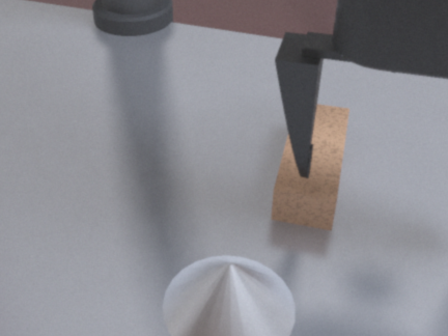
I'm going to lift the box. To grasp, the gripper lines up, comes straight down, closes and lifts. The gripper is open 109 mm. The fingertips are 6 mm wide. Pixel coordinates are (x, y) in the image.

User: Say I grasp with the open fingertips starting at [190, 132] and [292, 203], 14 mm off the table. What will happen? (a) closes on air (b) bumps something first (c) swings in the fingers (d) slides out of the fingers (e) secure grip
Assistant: b
